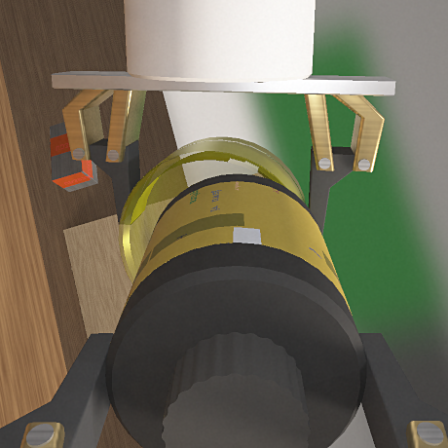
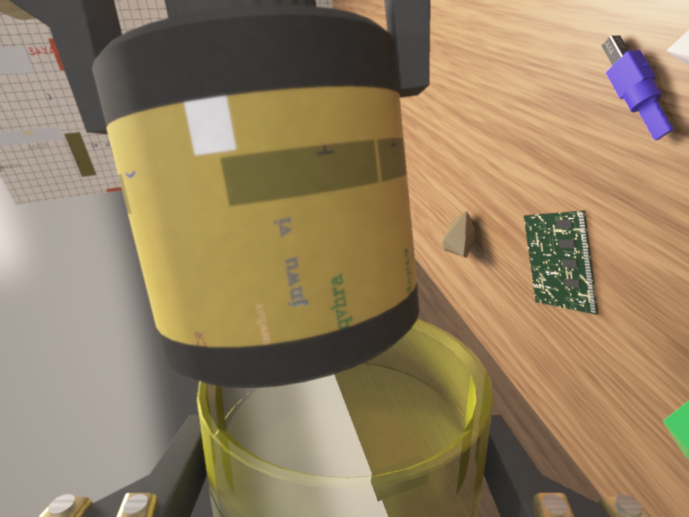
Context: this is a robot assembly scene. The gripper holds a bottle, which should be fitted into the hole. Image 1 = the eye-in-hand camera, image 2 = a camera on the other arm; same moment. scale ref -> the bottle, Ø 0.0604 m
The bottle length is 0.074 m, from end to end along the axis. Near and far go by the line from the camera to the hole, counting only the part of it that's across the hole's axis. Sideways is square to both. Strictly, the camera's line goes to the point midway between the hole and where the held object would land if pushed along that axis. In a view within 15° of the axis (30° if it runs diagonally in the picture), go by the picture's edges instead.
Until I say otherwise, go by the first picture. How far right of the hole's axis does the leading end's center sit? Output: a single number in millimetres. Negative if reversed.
9.7

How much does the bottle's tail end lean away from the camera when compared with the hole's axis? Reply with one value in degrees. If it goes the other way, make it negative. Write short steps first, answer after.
Leading end at (237, 252)
50 mm back along its center line: (236, 351)
If it were straight, that would be at (211, 335)
The difference has a component of 7.3 px farther from the camera
At about 3.52 px/mm, that's 7.3 / 3.52 = 2.1 mm
Its tail end leans asin(2.1 / 50) = 2° that way, so its leading end points closer to the camera
Answer: 2

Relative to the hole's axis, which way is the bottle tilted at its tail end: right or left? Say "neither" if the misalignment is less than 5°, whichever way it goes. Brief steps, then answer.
Leading end at (237, 252)
50 mm back along its center line: (236, 351)
If it were straight, that would be at (211, 335)
The difference has a component of 30.2 px right
At about 4.01 px/mm, that's 30.2 / 4.01 = 7.5 mm
Its tail end leans asin(7.5 / 50) = 9° that way, so its leading end points left
Answer: right

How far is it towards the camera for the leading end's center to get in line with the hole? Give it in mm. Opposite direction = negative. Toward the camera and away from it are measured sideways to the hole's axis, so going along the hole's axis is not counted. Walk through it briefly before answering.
The first picture: leading end at (237, 252), hole at (211, 245)
The second picture: leading end at (296, 324), hole at (345, 367)
Let g be the gap along the axis, d the offset away from the first picture's camera, and s the offset to the right in the first picture
s ≈ 9.7 mm
In the first picture it looks -1.7 mm out along the axis: 0.43 g + 0.9 d - 0.05 s = -1.7
In the second picture it looks 10.2 mm out along the axis: 0.83 g + 0.52 d + 0.19 s = 10.2
Solving: g = 15.6 mm, d = -8.8 mm
Answer: -8.8

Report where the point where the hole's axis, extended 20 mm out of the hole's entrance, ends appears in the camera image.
(201, 268)

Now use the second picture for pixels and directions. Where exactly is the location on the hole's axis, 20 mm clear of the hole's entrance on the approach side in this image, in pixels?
(345, 299)

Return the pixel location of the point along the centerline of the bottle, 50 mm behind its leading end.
(261, 113)

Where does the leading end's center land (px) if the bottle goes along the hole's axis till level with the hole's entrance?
(298, 378)

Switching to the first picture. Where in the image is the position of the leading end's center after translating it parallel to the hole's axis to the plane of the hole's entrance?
(242, 235)
